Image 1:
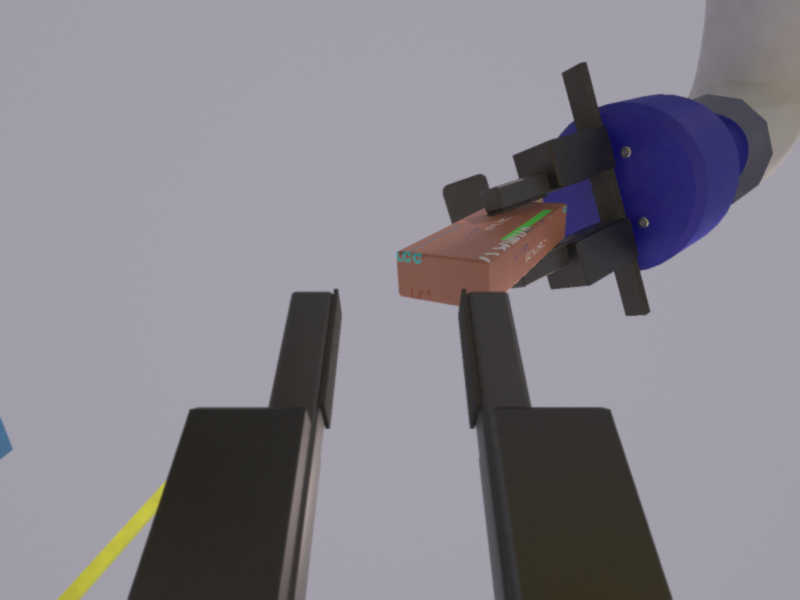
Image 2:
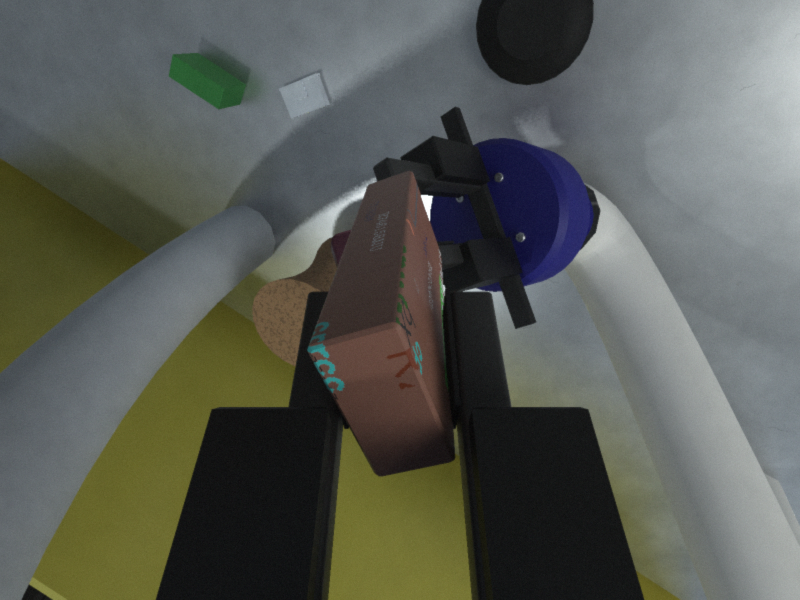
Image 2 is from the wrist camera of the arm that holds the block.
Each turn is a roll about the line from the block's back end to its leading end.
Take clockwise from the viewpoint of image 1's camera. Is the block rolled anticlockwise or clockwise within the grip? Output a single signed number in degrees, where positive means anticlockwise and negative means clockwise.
-20

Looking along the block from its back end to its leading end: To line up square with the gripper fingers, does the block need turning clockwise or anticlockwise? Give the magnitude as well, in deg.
Clockwise, 20°

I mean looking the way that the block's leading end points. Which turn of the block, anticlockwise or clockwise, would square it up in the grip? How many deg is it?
Clockwise, 20°

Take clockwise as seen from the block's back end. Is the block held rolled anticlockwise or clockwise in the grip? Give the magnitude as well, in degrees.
Anticlockwise, 20°

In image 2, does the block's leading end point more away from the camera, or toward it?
Away
